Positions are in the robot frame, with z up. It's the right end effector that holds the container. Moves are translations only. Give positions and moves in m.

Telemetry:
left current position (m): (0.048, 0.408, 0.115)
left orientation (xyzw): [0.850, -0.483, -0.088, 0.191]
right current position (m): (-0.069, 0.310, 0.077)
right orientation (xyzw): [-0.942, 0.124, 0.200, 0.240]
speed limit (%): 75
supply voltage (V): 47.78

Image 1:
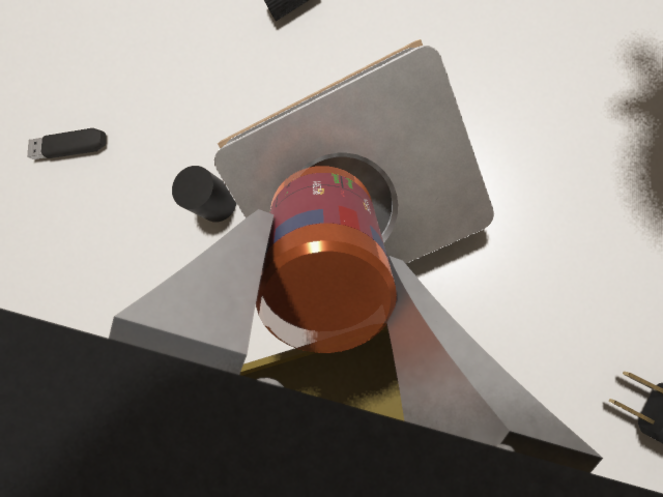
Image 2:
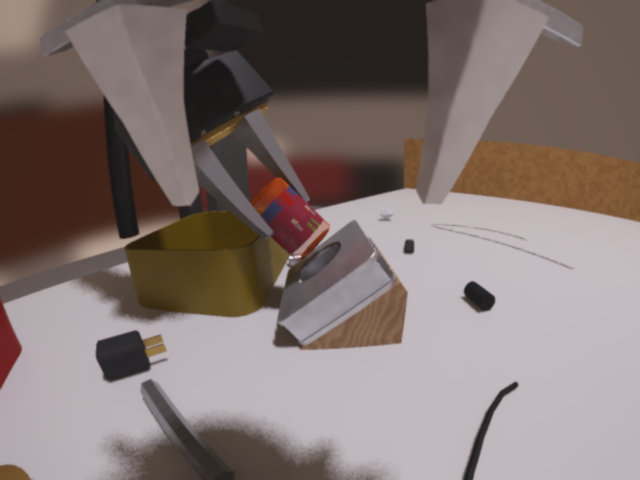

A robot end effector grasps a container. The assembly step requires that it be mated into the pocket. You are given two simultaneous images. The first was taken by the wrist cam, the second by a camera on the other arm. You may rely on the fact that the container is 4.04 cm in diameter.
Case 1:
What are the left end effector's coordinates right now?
(0.048, 0.408, 0.115)

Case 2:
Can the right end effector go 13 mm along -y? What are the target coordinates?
(-0.069, 0.297, 0.077)
